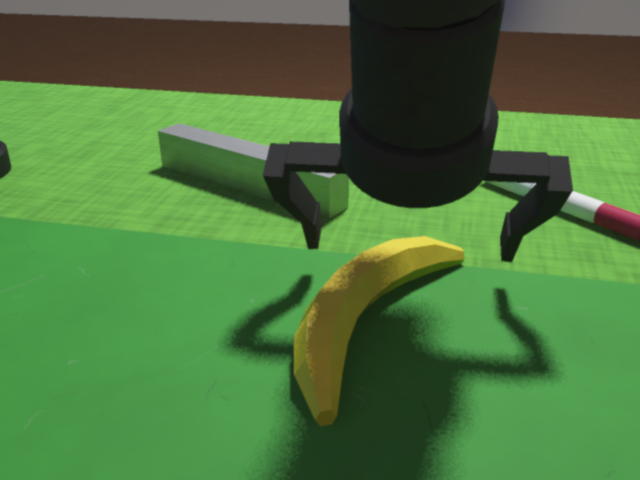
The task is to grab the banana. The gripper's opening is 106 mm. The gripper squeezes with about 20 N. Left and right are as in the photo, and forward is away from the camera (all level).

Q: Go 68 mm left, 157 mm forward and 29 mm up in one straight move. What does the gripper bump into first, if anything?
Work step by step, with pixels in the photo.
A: Path of the gripper's tip: (408, 243) to (299, 116)
Height above the table: 22 mm to 52 mm
Nothing is in the way.
Answer: Nothing
